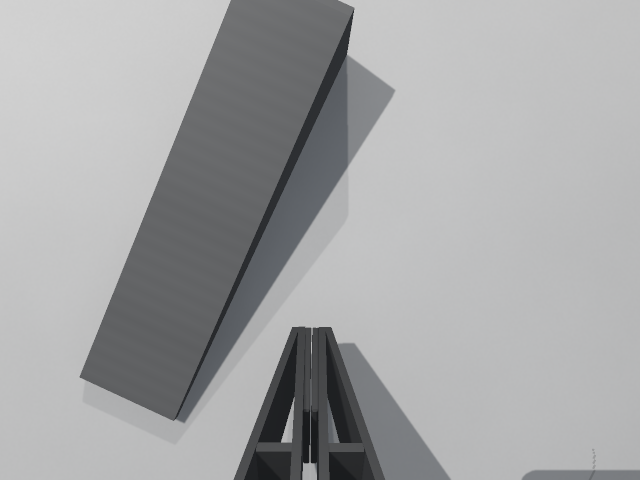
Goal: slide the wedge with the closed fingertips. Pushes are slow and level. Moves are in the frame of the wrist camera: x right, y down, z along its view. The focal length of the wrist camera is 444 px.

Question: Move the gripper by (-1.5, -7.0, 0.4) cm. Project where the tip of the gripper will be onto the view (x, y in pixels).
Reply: (247, 53)

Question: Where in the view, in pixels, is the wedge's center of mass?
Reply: (236, 158)

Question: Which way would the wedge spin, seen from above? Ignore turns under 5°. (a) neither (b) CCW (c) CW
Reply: b

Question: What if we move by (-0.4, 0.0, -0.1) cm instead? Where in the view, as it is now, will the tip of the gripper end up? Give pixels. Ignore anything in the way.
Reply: (294, 354)

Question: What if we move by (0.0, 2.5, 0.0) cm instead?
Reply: (311, 462)
